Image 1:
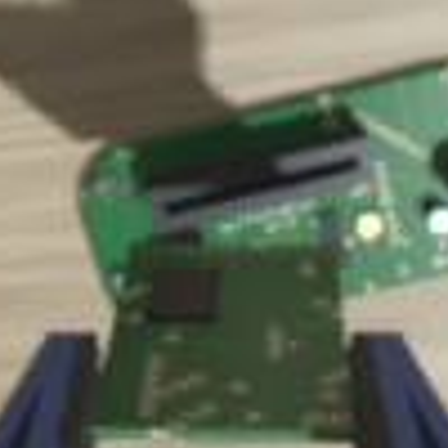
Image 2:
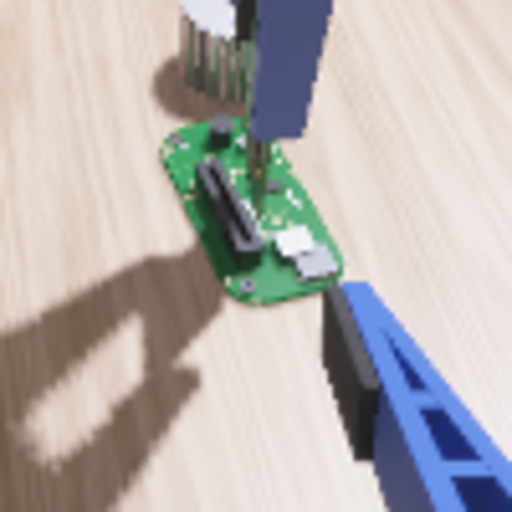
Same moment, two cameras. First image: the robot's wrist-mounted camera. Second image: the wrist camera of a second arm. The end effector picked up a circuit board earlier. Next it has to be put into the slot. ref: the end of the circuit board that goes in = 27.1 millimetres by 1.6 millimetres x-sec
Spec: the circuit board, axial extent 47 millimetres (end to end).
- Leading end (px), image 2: [251, 180]
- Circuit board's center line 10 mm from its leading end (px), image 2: [254, 150]
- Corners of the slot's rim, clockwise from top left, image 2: [206, 166], [214, 165], [254, 242], [245, 244]
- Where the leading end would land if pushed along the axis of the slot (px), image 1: [233, 215]
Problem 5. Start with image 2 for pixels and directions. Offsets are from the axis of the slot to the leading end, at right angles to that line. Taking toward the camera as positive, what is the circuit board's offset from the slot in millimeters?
3 mm
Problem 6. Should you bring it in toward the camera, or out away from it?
Out away from it
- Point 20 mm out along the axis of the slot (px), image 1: [262, 244]
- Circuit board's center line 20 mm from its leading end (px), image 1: [228, 317]
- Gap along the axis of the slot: 12 mm
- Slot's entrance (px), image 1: [260, 186]
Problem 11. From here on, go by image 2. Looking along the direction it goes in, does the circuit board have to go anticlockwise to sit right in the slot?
Yes
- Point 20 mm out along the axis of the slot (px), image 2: [234, 144]
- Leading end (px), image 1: [233, 248]
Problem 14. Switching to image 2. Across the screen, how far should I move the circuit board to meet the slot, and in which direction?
5 mm to the left
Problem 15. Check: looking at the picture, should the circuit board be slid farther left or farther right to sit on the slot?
Farther left
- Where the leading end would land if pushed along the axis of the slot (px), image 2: [248, 213]
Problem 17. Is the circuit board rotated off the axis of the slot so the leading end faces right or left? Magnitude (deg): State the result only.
0.6° left
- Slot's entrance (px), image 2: [229, 203]
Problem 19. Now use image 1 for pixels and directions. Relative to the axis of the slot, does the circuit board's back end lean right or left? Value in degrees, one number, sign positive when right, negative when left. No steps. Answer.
-1.2
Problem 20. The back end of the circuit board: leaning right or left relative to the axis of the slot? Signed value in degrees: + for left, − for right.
1.2
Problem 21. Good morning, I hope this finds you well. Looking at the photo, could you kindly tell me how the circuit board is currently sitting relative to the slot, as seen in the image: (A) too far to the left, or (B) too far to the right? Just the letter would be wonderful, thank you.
A
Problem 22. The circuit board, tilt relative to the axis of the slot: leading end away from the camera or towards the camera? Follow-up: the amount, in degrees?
0.3° towards
